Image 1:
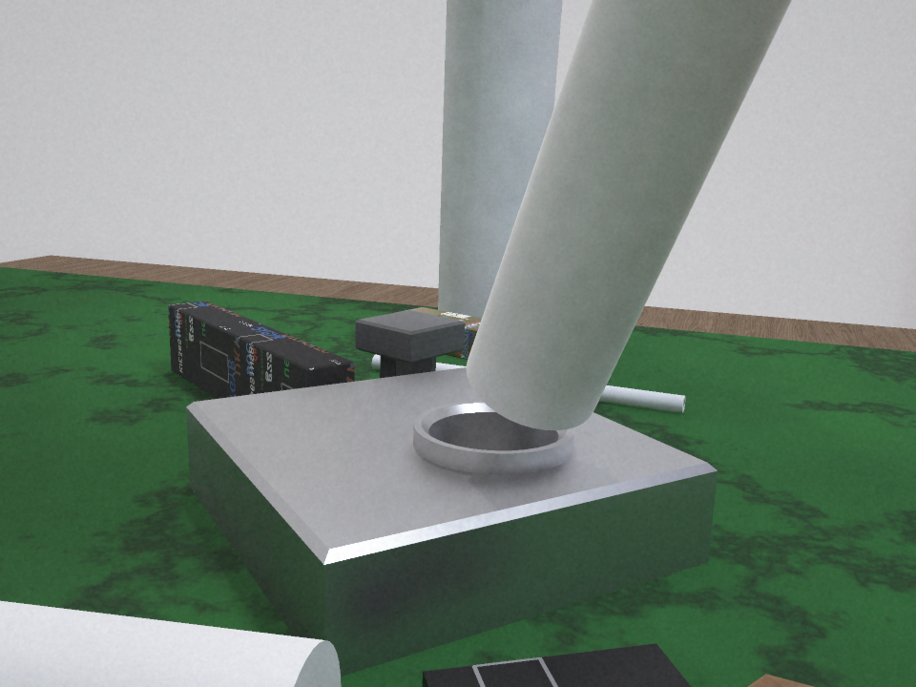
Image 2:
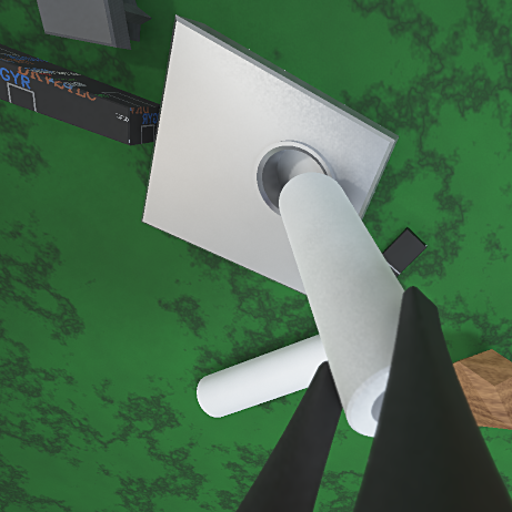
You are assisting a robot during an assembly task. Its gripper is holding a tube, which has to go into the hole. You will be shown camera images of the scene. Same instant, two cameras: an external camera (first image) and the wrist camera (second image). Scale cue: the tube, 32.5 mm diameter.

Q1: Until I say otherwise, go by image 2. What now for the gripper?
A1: Tilt the tube's back end 23.6° to the left and 12.7° toward the top of the picture, pivoting on its tip. Move the tube 13 mm to the left and 7 mm toward the top of the picture. Then guide it straight in.
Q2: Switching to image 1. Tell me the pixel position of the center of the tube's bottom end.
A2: [531, 382]
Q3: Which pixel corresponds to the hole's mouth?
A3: [493, 424]
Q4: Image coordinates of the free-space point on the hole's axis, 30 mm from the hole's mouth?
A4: [498, 311]
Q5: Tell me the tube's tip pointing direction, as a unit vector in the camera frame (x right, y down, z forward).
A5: [-0.25, 0.77, 0.59]
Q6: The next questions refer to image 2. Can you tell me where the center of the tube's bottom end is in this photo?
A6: [313, 205]
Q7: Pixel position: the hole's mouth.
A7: [293, 185]
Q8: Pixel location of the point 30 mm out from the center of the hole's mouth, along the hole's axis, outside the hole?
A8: [273, 197]
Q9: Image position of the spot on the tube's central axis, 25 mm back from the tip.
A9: [324, 229]
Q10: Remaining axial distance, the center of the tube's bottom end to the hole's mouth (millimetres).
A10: 15 mm
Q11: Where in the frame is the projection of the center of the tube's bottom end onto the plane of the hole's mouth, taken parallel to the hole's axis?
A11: [321, 198]
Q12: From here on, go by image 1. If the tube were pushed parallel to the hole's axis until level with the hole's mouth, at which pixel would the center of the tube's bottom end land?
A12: [528, 442]
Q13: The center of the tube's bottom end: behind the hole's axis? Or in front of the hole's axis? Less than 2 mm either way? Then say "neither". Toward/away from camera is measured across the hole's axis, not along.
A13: in front
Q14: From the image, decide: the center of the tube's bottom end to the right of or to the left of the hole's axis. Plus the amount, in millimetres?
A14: 9 mm right
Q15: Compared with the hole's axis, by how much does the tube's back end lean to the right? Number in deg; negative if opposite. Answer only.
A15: 14.9
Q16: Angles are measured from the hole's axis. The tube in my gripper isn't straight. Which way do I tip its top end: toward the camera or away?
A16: Away from the camera.
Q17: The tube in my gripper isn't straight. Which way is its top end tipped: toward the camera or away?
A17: Toward the camera.
